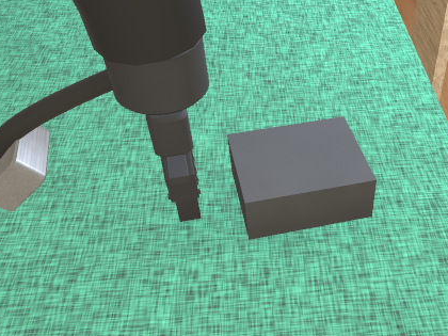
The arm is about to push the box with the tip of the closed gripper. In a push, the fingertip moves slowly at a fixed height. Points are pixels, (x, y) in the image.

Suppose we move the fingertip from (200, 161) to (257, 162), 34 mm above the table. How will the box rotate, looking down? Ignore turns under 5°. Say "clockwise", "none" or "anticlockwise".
none
